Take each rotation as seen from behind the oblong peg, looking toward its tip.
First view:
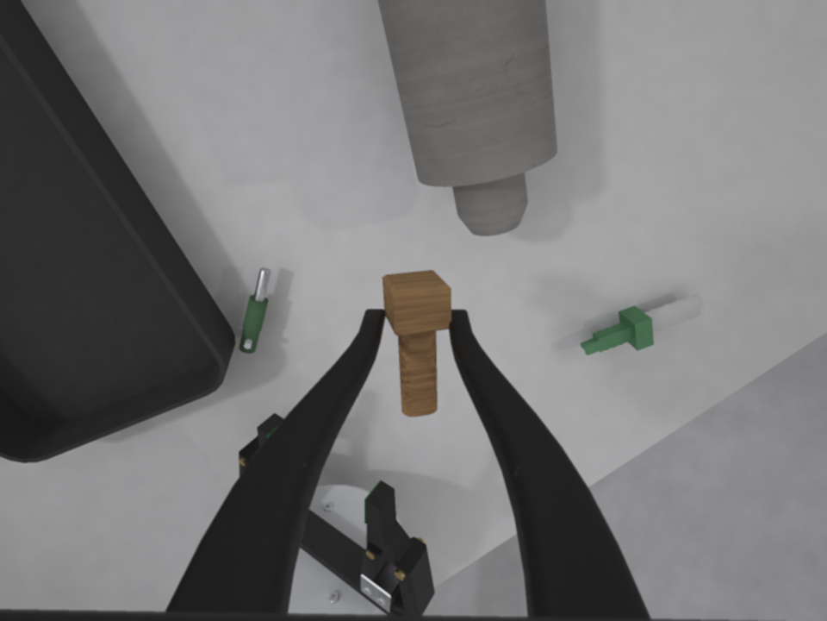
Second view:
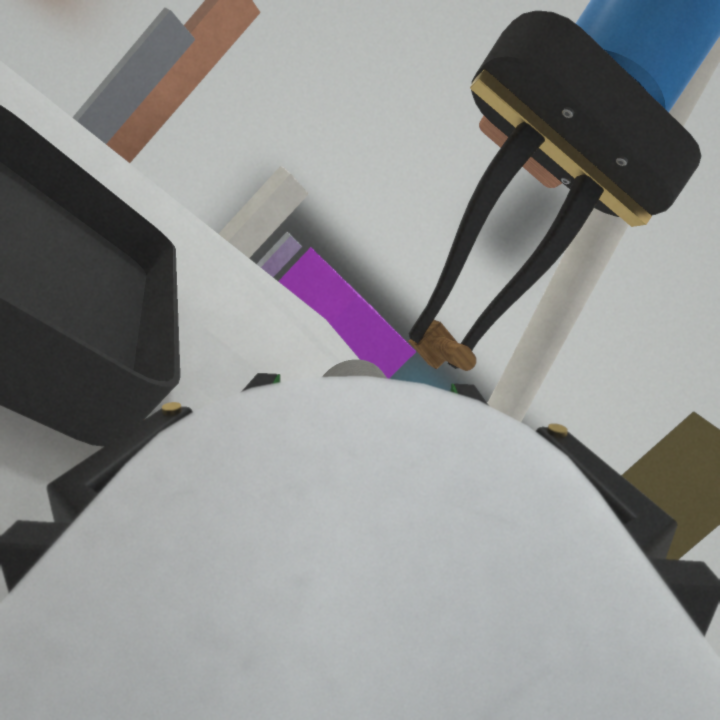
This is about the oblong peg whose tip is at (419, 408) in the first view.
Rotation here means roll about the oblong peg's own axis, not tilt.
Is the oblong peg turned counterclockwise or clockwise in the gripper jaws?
Counterclockwise
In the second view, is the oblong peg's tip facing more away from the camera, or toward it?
Toward
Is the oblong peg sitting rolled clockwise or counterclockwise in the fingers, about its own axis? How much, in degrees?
14.6 degrees counterclockwise
